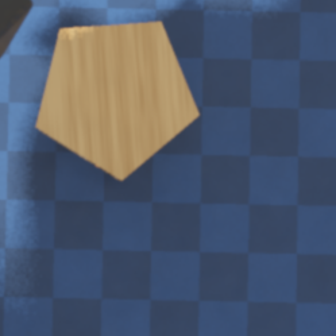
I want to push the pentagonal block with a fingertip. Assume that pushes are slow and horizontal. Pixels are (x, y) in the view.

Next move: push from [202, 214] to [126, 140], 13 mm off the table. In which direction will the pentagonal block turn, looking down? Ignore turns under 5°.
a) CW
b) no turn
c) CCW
a
